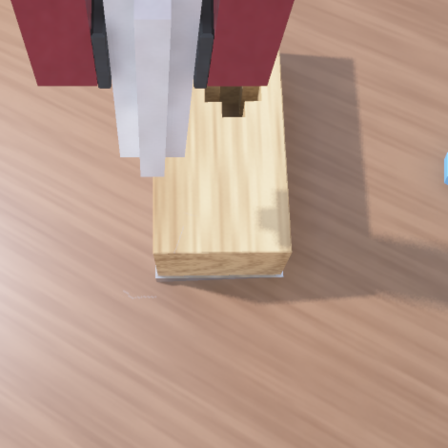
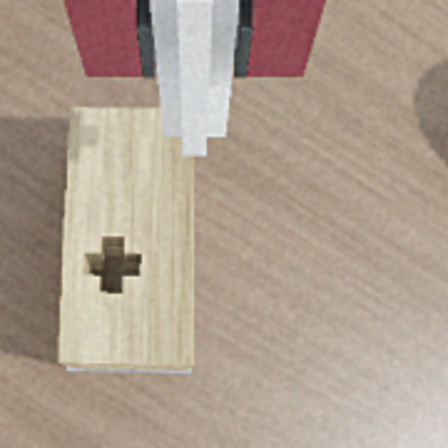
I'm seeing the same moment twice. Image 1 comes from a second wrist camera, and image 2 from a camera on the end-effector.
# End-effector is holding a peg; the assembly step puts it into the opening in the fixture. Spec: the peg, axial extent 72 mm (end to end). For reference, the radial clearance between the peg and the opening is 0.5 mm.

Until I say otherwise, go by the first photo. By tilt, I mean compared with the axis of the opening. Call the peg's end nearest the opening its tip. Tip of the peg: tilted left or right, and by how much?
Left by 2.9°
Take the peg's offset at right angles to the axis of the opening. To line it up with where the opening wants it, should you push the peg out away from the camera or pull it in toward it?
Push out
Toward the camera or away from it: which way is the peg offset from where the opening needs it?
Toward
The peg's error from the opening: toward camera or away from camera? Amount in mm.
Toward camera, 29 mm.
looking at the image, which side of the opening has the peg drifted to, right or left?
left
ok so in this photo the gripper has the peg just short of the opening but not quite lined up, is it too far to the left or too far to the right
too far to the left
